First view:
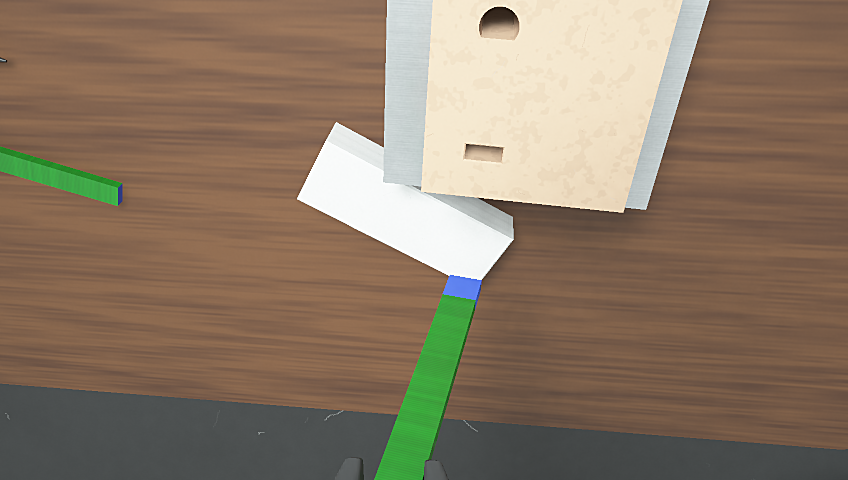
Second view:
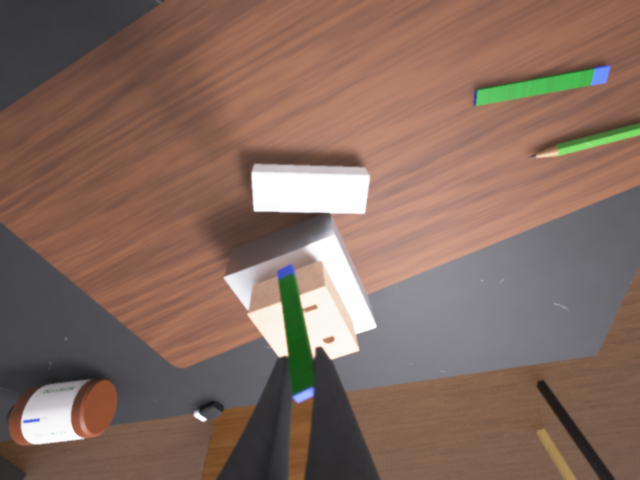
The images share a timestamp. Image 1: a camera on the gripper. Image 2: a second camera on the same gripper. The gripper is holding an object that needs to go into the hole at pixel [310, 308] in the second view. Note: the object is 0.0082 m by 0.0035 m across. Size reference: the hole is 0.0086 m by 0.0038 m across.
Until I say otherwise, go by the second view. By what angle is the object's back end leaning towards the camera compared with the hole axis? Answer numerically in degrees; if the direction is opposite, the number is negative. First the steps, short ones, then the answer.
Tip at [285, 269]
50 mm back along its center line: [298, 342]
If it were straight, that would be at [281, 350]
The difference has a component of 6.5 px towards the camera
At about 1.81 px/mm, that's 6.5 / 1.81 = 3.6 mm
Its back end leans asin(3.6 / 50) = 4° that way, so its tip points away from the camera
Answer: 4
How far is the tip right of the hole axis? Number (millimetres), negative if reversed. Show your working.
Tip at [285, 269], hole at [310, 308]
Gap along the axis ≈ 4.5 mm
Pushed straight in, it lands at [285, 264]
Its miss has a component of 24.3 px left
Scale that way ≈ 1.84 px/mm
Offset = 24.3 / 1.84 = 13.2 mm
Answer: -13.2
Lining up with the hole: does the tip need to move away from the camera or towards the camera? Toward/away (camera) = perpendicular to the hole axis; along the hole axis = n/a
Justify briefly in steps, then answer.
The second view: tip at [285, 269], hole at [310, 308]
The first view: tip at [465, 282], hole at [483, 154]
Let g be the gap along the axis, d the offset away from the second view's camera, and s the offset to the right in the second view
s ≈ -13.2 mm
In the second view it looks -20.0 mm out along the axis: 0.69 g + 0.72 d + 0.04 s = -20.0
In the first view it looks 32.5 mm out along the axis: 0.44 g - 0.8 d - 0.4 s = 32.5
Solving: g = 4.6 mm, d = -31.5 mm
Answer: away
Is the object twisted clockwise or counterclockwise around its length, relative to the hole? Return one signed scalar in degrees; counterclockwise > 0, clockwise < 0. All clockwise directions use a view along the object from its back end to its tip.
2
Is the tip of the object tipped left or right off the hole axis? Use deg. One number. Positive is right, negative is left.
-7
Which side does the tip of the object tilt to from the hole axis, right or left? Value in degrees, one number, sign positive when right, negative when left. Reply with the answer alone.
-7
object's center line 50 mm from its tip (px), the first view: [413, 440]
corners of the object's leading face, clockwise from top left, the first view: [449, 274], [481, 280], [480, 290], [449, 285]
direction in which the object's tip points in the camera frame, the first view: [0.25, -0.55, 0.79]
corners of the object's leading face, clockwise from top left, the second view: [276, 270], [291, 263], [294, 268], [280, 275]
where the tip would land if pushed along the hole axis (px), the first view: [466, 272]
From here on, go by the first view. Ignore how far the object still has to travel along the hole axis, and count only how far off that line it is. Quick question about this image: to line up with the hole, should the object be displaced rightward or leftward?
It should be displaced rightward.
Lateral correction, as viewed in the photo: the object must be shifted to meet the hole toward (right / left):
Right
